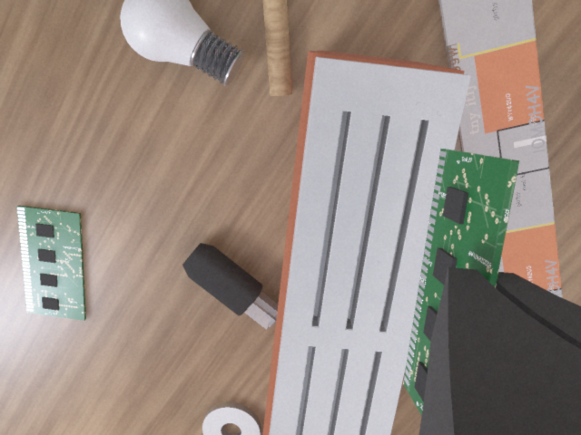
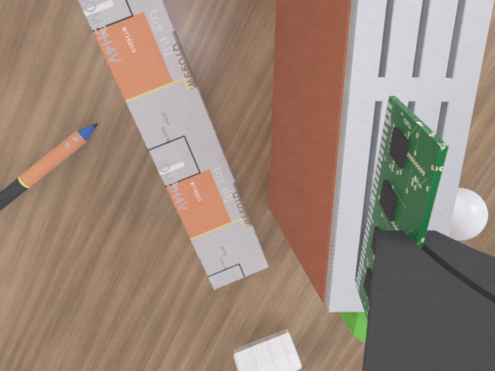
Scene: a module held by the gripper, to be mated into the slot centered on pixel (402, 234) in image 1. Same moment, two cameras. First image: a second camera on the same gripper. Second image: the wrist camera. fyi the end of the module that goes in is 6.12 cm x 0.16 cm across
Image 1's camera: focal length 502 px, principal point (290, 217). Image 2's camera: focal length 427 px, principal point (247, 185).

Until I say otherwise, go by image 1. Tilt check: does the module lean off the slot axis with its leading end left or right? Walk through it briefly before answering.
Leading end at (423, 271)
10 mm back along its center line: (438, 284)
If it were straight, that would be at (436, 290)
The difference has a component of 2.1 px right
At about 4.3 px/mm, that's 2.1 / 4.3 = 0.5 mm
Its tail end leans asin(0.5 / 10) = 3° that way, so its leading end points left
Answer: left
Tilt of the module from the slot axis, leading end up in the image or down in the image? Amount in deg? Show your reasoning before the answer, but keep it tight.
Leading end at (423, 271)
10 mm back along its center line: (438, 284)
If it were straight, that would be at (436, 290)
The difference has a component of 5.6 px up in the image
At about 3.91 px/mm, that's 5.6 / 3.91 = 1.4 mm
Its tail end leans asin(1.4 / 10) = 8° that way, so its leading end points down in the image
Answer: down, 8°
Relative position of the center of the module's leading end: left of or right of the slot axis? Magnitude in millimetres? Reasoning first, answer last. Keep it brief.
Leading end at (423, 271), slot at (402, 234)
Gap along the axis ≈ 13.3 mm
Pushed straight in, it lands at (410, 250)
Its miss has a component of 8.8 px right
Scale that way ≈ 3.64 px/mm
Offset = 8.8 / 3.64 = 2.4 mm
Answer: right, 2.4 mm
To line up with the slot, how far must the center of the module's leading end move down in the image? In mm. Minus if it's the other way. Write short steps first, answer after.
Leading end at (423, 271), slot at (402, 234)
Gap along the axis ≈ 13.3 mm
Pushed straight in, it lands at (410, 250)
Its miss has a component of 16.6 px down in the image
Scale that way ≈ 3.4 px/mm
Offset = 16.6 / 3.4 = 4.9 mm
Answer: -4.9
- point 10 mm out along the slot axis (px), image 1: (412, 248)
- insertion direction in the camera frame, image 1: [-0.03, -0.33, 0.94]
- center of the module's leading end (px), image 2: (372, 200)
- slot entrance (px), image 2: (367, 198)
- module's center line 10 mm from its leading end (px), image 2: (382, 219)
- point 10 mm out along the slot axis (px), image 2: (377, 211)
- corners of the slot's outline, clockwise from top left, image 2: (375, 103), (382, 103), (360, 281), (354, 281)
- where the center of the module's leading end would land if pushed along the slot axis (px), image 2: (359, 185)
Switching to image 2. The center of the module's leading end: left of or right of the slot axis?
left
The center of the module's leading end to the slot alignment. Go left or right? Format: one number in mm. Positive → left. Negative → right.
-2.9
